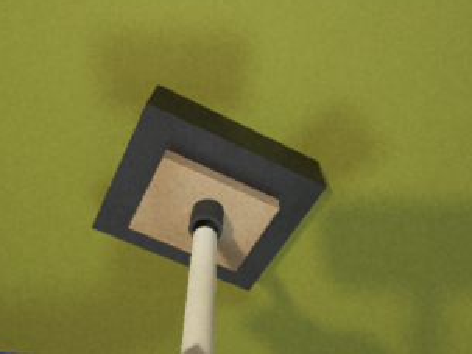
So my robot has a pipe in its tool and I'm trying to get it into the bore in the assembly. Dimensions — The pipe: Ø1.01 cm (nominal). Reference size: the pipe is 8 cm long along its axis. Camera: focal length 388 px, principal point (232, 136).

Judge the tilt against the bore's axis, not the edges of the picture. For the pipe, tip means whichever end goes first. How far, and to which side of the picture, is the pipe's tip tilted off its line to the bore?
3° to the left
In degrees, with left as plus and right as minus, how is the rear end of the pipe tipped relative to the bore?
-3°
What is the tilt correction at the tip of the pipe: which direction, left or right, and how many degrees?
Right, 3°
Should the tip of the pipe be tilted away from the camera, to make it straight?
No
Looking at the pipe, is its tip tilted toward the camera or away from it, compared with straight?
away
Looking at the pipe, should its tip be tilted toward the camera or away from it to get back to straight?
toward
